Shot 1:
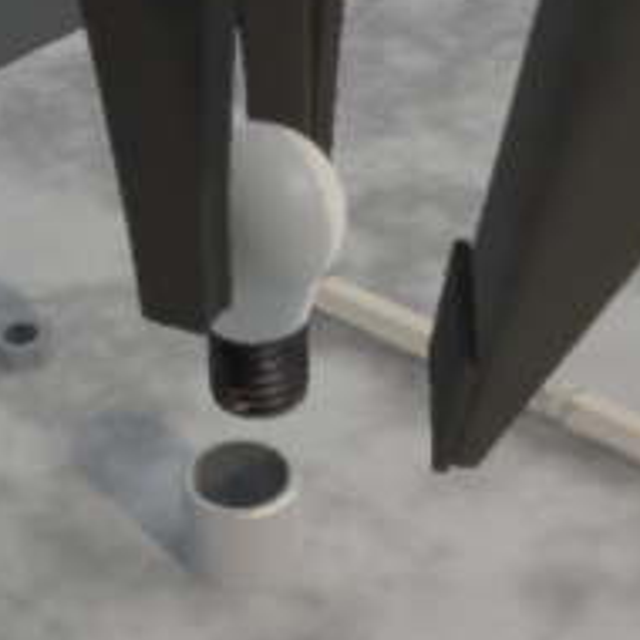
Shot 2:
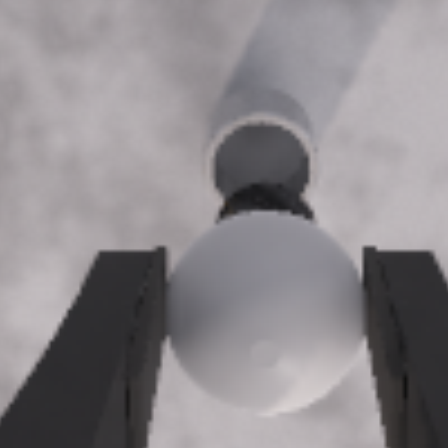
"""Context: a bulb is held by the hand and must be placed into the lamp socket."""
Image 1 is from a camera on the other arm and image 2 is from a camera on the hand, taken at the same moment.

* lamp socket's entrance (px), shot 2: (261, 169)
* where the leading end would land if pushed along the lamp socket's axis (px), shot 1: (261, 479)
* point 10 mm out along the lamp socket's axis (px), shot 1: (237, 422)
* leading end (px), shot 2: (265, 229)
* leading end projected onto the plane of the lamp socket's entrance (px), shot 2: (263, 191)
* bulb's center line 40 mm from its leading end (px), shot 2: (265, 353)
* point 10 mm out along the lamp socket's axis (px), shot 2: (262, 189)
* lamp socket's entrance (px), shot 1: (240, 474)
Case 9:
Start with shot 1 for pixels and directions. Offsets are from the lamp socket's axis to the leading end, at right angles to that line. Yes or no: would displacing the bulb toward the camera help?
No
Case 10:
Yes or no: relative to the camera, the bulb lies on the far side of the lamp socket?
No
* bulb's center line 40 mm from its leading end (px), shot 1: (250, 139)
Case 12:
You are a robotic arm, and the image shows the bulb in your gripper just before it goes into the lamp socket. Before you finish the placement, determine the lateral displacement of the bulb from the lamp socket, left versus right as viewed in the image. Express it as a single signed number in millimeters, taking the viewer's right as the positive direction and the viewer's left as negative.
+3.1 mm
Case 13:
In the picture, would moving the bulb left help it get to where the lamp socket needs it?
Yes
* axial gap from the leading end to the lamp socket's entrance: 17.0 mm
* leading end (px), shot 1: (259, 389)
